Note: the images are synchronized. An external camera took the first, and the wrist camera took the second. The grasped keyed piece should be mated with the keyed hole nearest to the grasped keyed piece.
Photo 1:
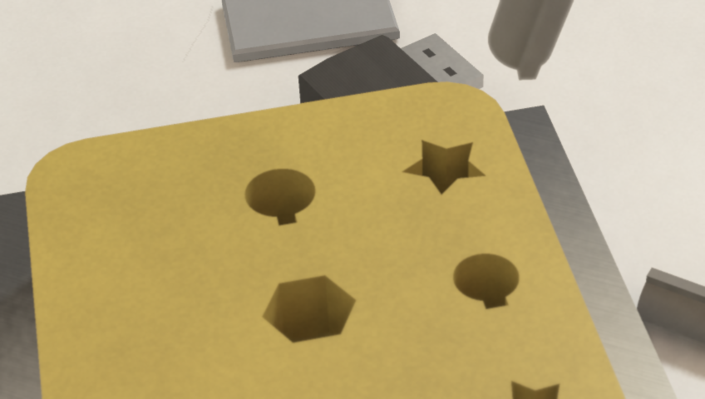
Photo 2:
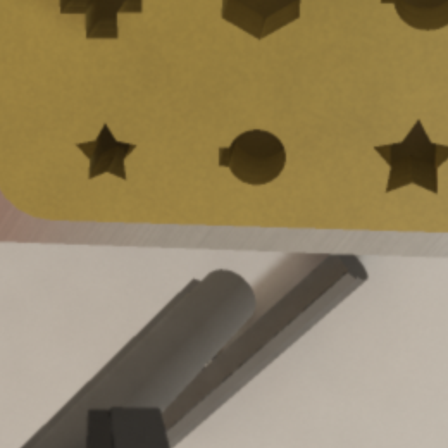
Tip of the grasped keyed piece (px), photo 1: [520, 42]
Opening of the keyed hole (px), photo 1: [486, 277]
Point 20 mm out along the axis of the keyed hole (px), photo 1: [488, 159]
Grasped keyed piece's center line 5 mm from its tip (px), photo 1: [529, 17]
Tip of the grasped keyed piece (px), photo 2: [228, 296]
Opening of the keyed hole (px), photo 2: [256, 157]
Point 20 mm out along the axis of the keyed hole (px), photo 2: [243, 213]
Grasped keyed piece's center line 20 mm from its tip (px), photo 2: [145, 381]
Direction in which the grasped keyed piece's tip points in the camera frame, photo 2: [0.56, -0.55, 0.63]
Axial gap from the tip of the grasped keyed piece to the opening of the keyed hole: 37.0 mm
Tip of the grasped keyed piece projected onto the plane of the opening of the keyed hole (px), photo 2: [254, 179]
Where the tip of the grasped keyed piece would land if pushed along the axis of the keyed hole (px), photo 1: [512, 273]

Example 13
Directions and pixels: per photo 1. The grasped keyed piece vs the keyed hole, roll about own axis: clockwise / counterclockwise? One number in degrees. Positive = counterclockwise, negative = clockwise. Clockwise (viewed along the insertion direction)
-4.5

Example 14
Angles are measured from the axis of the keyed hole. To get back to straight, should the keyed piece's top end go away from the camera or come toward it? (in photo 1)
Away

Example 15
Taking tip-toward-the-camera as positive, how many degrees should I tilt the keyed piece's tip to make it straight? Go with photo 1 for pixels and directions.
19.4 degrees

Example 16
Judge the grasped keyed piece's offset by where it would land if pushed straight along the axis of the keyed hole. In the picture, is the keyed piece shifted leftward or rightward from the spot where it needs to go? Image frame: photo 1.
It's shifted rightward.

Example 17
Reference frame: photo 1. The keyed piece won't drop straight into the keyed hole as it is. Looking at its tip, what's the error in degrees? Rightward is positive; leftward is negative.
-10.3°

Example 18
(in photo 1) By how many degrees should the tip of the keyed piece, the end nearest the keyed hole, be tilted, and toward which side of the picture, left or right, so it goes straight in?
10.3° to the right

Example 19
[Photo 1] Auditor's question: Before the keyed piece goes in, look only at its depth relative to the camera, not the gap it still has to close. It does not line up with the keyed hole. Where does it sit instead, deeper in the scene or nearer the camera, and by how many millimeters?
Deeper in the scene, 0.8 mm
